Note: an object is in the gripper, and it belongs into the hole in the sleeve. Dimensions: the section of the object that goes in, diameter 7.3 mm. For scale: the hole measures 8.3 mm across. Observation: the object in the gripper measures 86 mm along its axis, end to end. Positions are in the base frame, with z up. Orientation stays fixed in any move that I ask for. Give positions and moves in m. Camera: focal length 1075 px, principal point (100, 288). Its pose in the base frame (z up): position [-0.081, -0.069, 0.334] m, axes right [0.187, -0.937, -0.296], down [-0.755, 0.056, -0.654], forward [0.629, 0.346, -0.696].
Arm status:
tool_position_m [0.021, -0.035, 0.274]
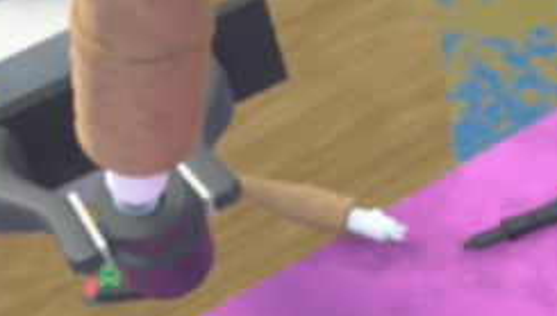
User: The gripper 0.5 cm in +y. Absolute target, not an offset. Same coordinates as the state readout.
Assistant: [0.021, -0.030, 0.274]
